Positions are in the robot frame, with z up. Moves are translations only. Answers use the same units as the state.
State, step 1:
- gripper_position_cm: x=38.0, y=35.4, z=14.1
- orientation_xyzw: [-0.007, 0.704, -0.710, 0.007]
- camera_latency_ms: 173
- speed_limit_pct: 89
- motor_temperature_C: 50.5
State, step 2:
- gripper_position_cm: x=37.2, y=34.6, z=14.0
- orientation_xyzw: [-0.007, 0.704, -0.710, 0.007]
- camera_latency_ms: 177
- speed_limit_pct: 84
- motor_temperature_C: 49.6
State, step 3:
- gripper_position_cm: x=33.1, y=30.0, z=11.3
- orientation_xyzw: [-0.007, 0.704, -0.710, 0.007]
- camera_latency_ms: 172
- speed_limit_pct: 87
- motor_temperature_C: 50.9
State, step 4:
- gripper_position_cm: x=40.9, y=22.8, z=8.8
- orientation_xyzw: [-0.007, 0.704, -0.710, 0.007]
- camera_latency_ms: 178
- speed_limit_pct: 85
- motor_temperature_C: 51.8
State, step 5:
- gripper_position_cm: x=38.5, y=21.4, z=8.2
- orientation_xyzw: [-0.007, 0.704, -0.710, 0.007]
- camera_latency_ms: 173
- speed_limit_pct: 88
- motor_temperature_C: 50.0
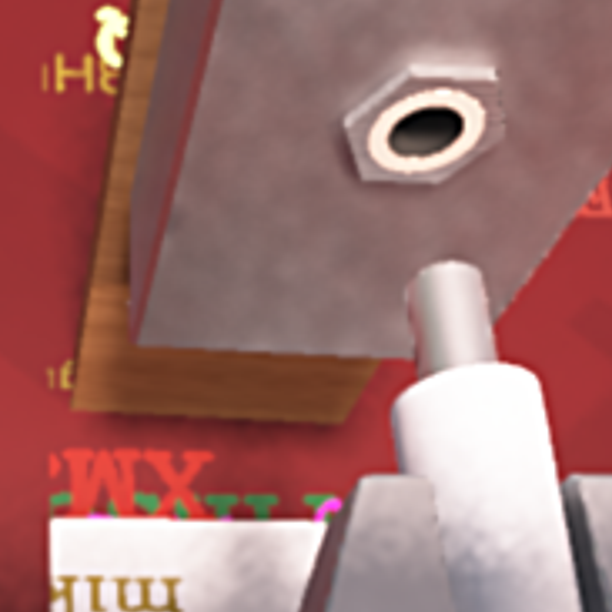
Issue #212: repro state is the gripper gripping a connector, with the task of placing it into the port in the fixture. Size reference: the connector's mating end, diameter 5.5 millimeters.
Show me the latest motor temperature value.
50.0 C
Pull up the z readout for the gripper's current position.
8.2 cm
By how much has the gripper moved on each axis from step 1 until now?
x=0.5, y=-14.0, z=-5.9
